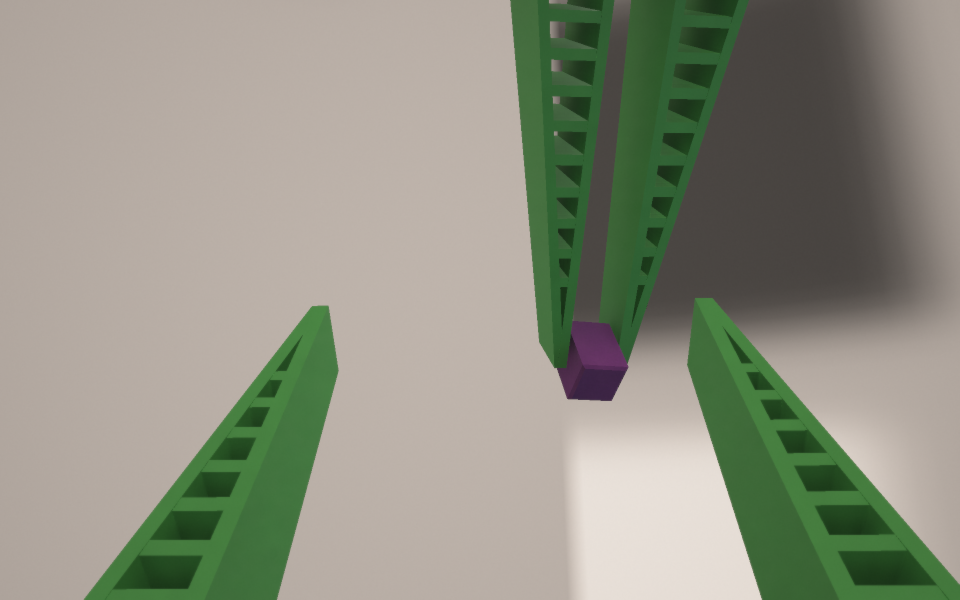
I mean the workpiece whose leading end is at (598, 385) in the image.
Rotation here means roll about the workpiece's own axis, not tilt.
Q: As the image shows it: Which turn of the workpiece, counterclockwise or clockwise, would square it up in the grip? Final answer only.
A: Counterclockwise

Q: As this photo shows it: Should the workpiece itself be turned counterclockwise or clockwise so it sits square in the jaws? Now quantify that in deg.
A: Counterclockwise, 8 deg

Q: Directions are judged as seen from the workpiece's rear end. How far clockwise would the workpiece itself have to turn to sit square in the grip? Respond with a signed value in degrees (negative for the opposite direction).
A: 8
